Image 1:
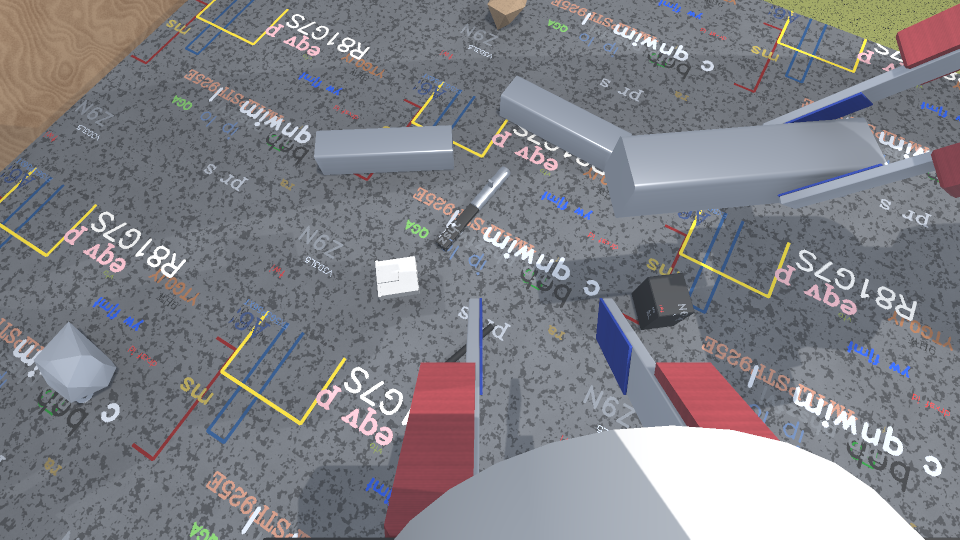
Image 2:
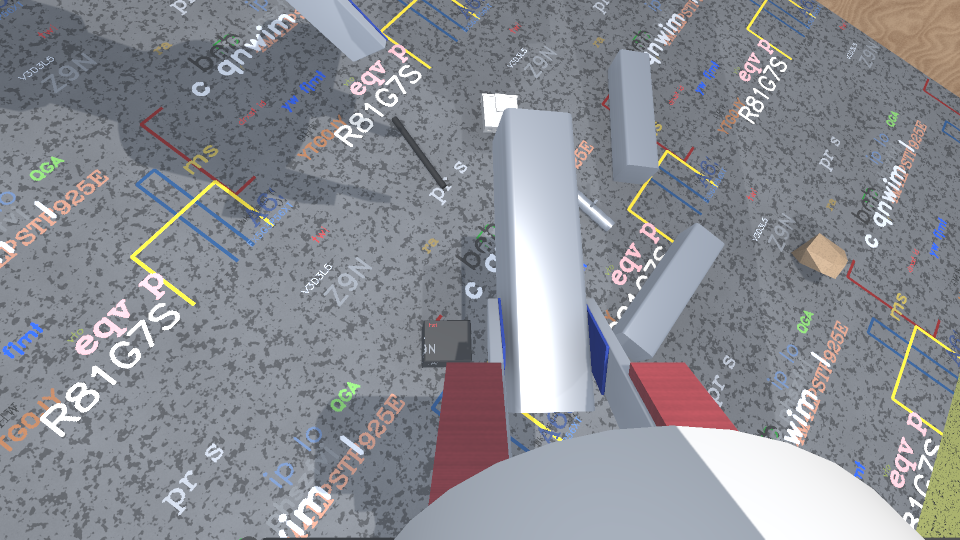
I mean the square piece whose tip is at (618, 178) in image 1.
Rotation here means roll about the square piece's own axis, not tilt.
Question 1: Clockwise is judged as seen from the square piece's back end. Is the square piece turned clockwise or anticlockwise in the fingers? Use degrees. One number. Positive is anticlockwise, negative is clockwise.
-10
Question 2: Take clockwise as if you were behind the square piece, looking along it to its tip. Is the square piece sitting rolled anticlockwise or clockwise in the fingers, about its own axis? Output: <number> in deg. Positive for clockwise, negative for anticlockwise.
10
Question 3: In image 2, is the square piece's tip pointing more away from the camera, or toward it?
away
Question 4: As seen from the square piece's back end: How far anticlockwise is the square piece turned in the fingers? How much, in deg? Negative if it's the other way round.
-10
